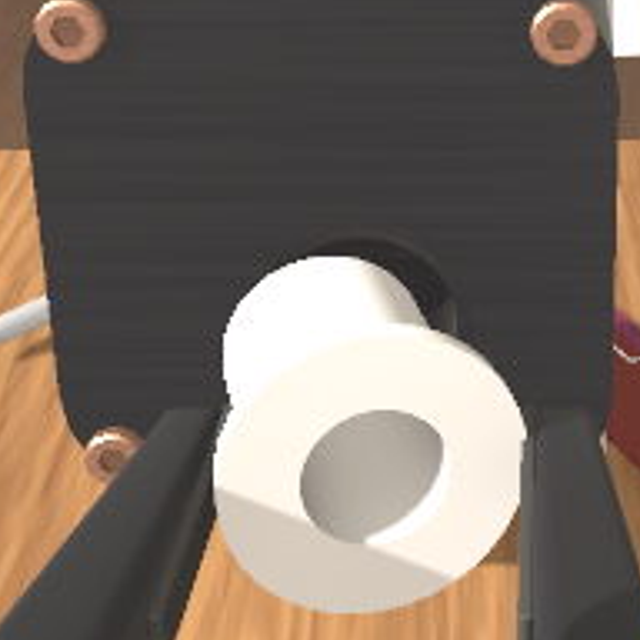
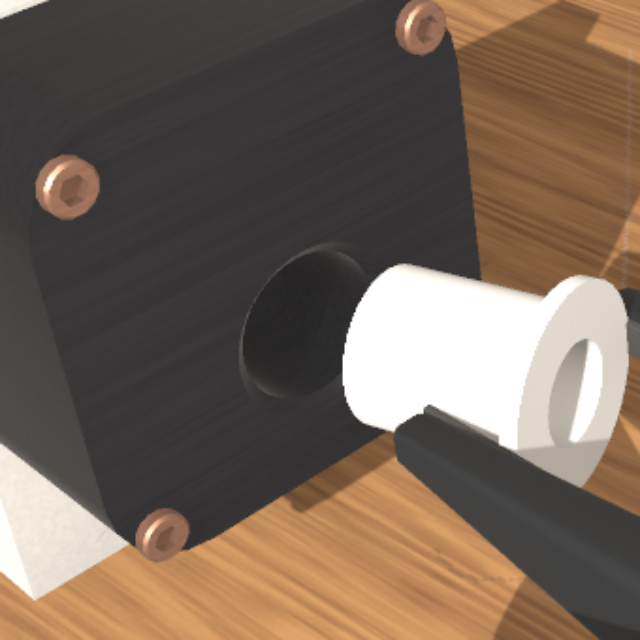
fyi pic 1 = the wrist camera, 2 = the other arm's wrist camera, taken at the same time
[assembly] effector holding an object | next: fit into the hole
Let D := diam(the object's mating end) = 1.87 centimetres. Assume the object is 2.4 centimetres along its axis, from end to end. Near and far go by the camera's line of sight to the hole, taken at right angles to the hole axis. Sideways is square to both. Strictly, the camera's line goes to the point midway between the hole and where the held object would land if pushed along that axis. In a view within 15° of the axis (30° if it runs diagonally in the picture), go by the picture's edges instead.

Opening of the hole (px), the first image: [362, 330]
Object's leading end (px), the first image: [325, 349]
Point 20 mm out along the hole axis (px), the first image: [340, 430]
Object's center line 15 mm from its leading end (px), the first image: [355, 426]
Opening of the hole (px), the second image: [318, 330]
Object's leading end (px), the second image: [391, 345]
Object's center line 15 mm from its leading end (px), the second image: [506, 375]
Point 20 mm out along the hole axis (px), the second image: [427, 397]
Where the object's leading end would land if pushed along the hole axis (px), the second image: [299, 291]
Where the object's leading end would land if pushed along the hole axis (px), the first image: [345, 272]

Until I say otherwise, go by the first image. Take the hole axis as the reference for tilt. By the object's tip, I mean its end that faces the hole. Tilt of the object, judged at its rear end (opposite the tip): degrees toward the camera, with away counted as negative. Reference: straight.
5°

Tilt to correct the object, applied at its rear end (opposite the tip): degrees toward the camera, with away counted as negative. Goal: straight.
-5°

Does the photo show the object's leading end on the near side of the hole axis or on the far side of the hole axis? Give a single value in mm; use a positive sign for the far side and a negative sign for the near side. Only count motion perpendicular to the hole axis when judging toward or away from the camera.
-6.0

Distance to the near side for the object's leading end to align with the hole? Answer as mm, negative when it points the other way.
-6.0

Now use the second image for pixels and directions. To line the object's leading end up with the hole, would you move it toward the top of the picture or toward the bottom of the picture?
Down

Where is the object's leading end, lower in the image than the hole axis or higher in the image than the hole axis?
Higher
